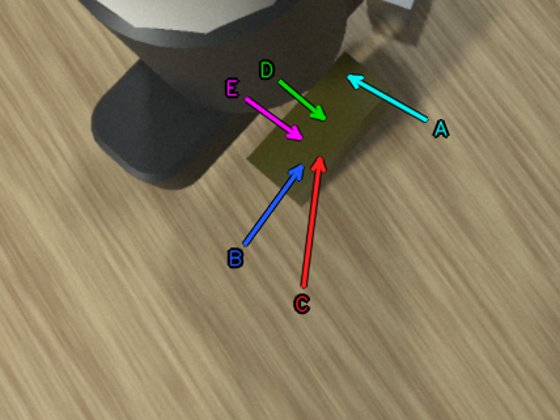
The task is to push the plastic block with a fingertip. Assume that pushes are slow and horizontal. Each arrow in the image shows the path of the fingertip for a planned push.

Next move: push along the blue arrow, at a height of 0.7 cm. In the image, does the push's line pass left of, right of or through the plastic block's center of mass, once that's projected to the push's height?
Through it

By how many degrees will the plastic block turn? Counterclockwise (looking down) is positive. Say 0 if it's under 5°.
0
